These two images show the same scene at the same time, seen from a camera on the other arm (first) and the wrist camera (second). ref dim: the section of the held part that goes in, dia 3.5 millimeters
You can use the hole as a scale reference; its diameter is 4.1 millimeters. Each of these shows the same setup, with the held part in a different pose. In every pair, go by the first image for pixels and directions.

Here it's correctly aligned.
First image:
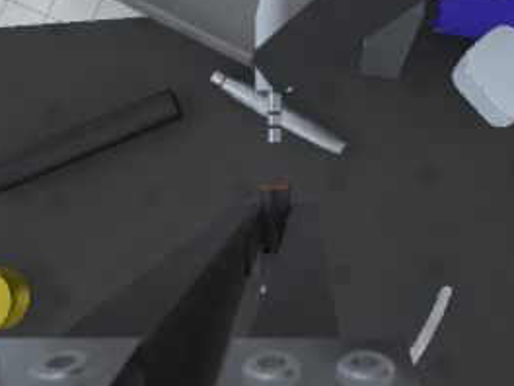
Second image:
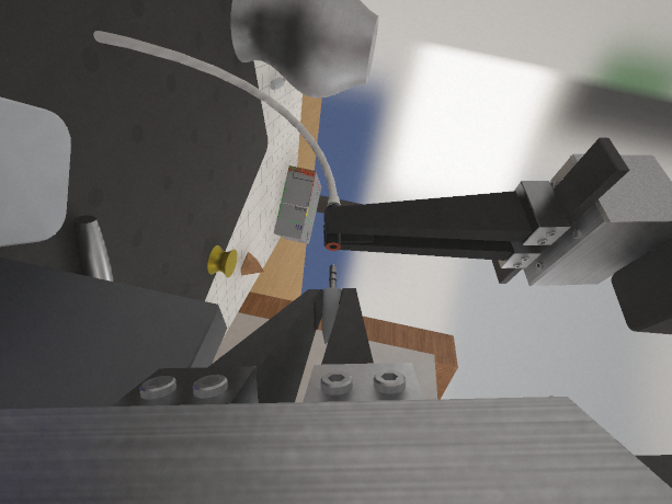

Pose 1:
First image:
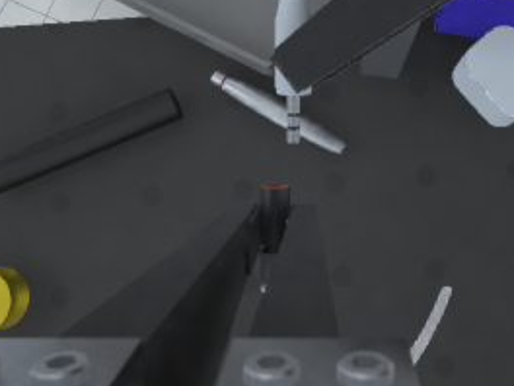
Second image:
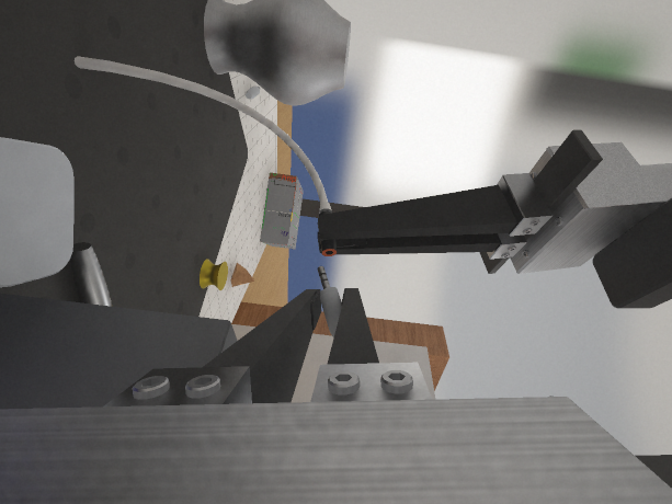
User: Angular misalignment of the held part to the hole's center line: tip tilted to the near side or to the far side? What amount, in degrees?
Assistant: far side, 11°
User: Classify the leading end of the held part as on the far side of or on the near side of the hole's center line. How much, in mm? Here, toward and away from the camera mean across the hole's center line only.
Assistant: far side, 5 mm
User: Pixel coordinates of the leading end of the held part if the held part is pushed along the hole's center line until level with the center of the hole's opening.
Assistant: (293, 184)
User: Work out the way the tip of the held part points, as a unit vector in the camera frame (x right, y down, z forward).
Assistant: [-0.02, 0.96, 0.26]
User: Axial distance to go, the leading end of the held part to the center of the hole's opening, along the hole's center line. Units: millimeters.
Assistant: 11 mm
